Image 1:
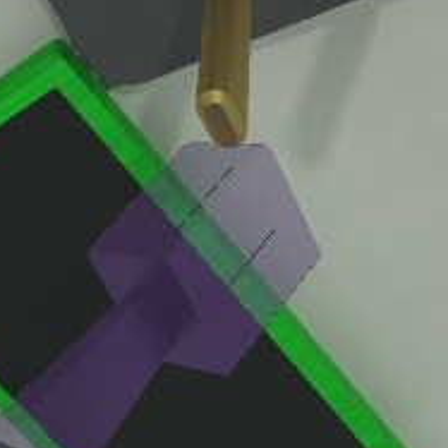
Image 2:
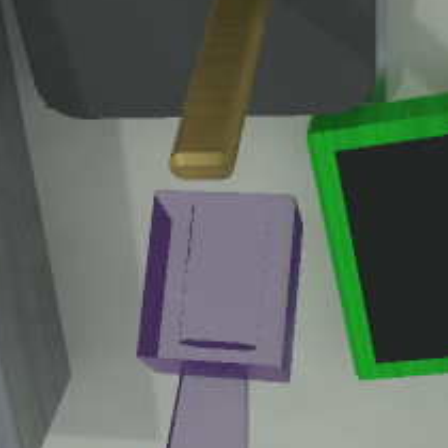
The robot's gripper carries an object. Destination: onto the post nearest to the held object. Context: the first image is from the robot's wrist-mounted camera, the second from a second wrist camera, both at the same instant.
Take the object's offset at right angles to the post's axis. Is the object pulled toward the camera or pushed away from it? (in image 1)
pushed

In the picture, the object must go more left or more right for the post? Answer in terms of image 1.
More left

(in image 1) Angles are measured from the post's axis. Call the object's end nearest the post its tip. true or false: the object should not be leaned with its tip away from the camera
false

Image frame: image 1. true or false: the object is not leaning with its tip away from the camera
true

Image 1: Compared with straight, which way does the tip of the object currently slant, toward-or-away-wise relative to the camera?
Toward the camera

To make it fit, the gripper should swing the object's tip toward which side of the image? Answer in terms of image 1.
Left

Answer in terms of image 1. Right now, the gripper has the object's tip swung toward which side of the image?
Right
